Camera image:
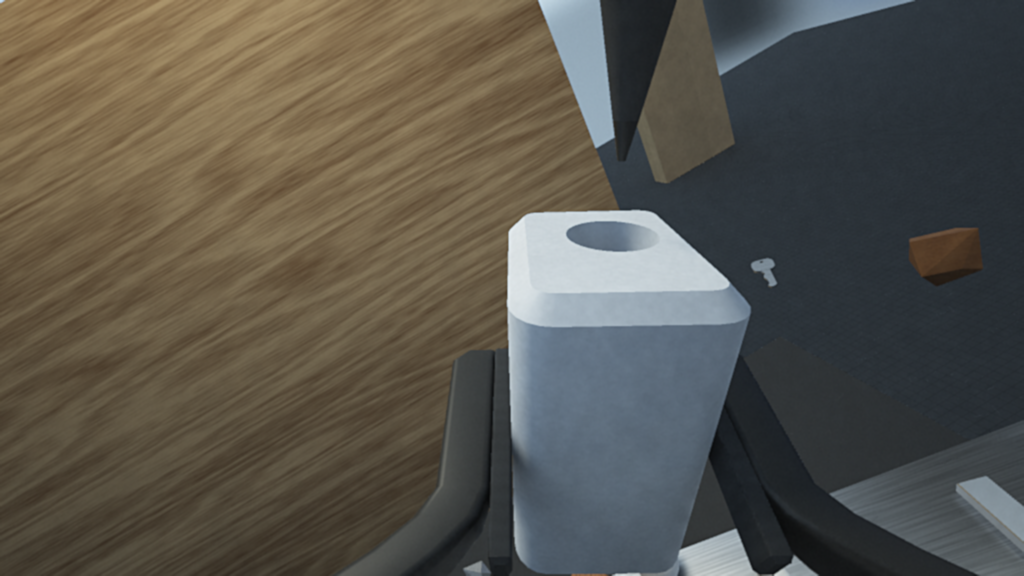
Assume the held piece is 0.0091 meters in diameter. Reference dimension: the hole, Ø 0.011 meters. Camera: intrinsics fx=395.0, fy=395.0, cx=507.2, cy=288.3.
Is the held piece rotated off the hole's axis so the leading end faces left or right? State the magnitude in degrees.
0 degrees
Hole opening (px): [611, 234]
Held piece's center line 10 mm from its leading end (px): [632, 56]
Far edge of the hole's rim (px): [613, 221]
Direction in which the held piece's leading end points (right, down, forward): [0.02, 0.89, 0.45]
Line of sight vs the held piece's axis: 81 degrees
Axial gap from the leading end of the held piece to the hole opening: 9 mm
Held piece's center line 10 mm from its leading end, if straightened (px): [632, 56]
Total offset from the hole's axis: 0 mm
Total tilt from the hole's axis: 0 degrees
